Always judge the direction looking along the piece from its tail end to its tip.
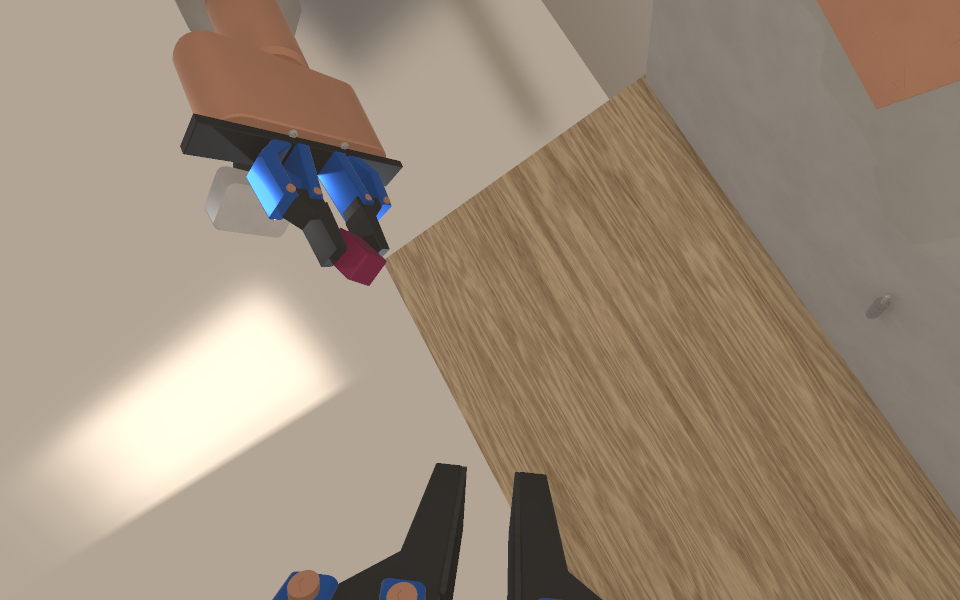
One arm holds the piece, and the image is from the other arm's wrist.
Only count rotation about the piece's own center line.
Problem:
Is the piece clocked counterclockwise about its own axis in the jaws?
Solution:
Yes

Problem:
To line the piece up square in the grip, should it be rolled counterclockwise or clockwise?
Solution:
Clockwise
